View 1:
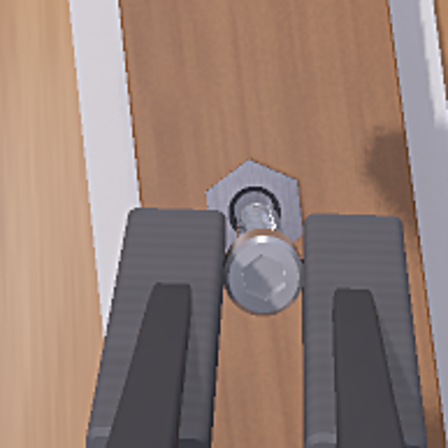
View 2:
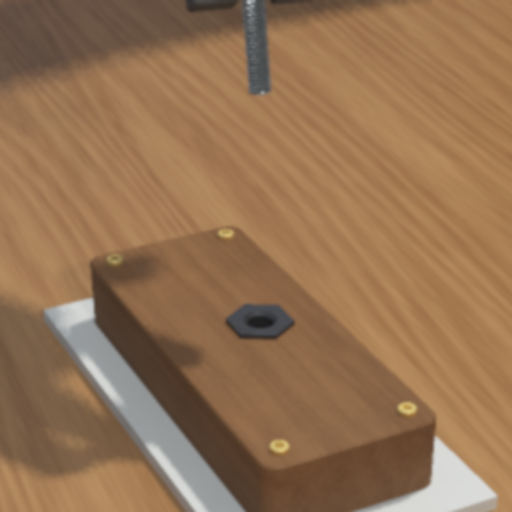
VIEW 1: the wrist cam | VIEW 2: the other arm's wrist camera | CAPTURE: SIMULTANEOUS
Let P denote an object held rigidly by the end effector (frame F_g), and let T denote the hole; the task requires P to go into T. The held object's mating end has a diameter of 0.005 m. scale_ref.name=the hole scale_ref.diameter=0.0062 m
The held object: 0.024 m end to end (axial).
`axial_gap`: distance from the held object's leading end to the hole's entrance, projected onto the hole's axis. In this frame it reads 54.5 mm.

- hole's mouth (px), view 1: (254, 212)
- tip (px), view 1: (258, 223)
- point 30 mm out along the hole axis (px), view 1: (256, 220)
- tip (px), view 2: (260, 92)
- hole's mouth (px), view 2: (260, 319)
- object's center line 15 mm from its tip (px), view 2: (254, 18)
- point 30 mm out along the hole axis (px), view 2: (259, 199)
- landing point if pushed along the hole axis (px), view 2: (261, 320)
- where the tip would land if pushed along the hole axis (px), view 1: (254, 208)
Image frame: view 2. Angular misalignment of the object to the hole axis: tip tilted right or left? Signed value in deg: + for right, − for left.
+4
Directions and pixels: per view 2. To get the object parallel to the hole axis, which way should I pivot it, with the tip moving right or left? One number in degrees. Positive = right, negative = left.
-4
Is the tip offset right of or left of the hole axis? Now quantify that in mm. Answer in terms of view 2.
0 mm
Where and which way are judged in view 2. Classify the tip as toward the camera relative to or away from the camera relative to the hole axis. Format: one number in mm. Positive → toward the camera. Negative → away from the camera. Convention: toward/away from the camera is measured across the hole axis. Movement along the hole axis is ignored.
+1
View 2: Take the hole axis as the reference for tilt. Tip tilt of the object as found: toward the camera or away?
As found, the tip is tilted 9° toward the camera.
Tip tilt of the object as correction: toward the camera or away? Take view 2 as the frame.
As correction, the tip should be tilted 9° away from the camera.
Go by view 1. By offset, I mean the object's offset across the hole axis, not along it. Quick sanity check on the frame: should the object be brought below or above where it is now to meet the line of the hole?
Below
